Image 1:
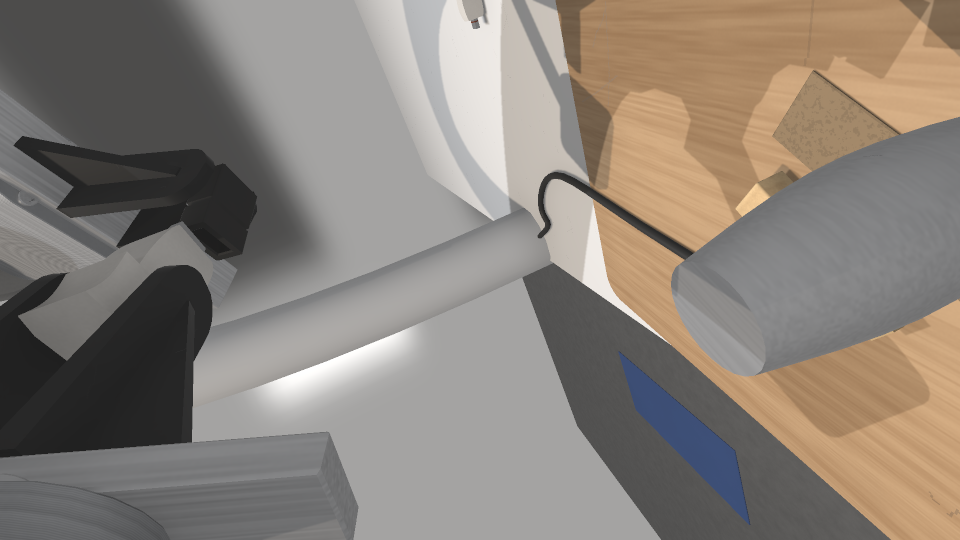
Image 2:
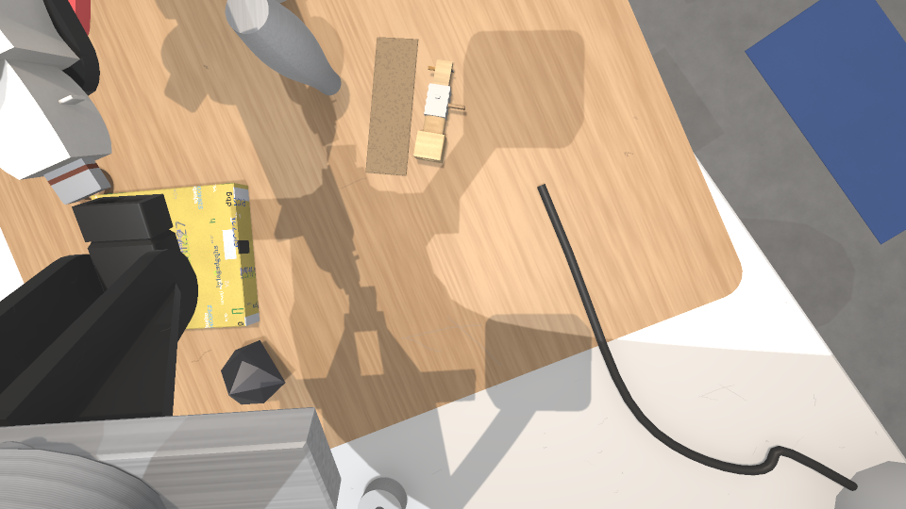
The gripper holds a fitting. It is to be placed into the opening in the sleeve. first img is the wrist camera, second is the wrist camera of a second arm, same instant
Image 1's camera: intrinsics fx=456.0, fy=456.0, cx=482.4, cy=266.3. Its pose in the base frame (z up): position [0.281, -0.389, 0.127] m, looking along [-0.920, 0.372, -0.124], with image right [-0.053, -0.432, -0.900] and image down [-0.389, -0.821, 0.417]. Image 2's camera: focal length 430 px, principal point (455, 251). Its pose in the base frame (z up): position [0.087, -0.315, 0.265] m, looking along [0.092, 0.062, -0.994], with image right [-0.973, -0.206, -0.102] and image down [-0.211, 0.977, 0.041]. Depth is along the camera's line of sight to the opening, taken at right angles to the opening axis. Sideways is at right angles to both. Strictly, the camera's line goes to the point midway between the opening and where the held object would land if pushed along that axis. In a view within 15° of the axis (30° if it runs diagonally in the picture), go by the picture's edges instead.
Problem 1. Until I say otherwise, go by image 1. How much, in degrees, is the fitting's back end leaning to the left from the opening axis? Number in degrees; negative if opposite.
12
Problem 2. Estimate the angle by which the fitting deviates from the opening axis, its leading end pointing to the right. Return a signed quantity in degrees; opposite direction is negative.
12
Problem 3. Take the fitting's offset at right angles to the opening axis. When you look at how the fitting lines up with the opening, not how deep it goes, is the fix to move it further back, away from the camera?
Yes
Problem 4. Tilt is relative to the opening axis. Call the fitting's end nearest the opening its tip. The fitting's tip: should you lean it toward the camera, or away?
toward
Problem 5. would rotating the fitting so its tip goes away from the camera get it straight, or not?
no
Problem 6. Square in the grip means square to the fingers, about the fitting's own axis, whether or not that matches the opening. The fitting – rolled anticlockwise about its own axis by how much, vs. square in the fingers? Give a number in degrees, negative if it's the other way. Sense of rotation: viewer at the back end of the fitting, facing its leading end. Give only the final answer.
17
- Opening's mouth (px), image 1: (210, 242)
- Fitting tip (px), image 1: (189, 236)
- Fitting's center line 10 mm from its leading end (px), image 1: (170, 257)
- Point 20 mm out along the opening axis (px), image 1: (190, 304)
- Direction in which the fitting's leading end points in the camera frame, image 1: [-0.06, -0.58, 0.82]
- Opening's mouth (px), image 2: (119, 200)
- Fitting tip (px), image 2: (88, 195)
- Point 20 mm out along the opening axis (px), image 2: (87, 107)
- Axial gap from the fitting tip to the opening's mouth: 1.6 mm
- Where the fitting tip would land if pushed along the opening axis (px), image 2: (91, 203)
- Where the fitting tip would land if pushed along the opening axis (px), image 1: (191, 232)
